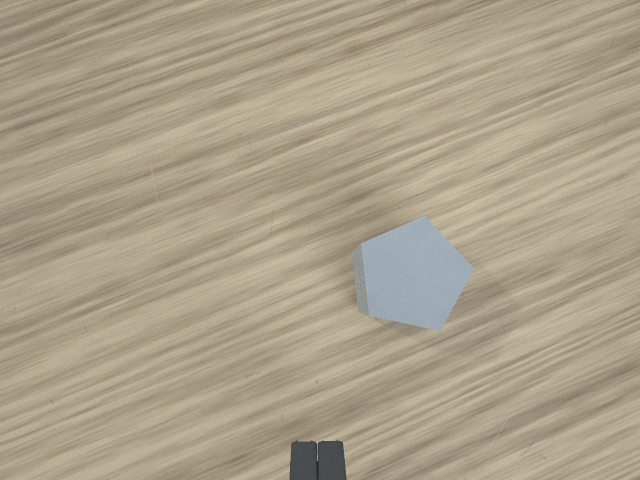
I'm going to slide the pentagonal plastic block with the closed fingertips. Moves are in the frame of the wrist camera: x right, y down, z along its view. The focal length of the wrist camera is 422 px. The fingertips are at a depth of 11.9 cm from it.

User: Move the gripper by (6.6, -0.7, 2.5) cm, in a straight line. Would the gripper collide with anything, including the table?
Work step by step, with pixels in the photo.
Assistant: Path of the gripper's tip: (316, 469) to (510, 408)
Height above the table: 2.2 cm to 0.0 cm
After 5.5 cm, a finger hits the table at (452, 445).
Answer: Yes

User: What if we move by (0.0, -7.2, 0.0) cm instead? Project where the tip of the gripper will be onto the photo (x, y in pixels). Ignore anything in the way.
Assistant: (316, 212)
